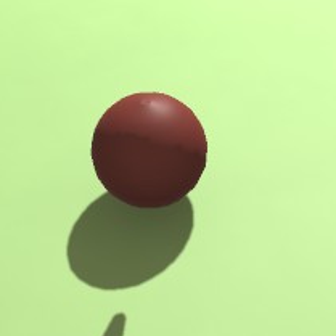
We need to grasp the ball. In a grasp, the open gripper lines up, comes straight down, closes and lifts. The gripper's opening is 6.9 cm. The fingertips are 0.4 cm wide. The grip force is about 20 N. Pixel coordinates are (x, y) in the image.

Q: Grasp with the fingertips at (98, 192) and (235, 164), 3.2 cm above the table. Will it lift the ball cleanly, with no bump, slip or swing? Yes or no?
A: No
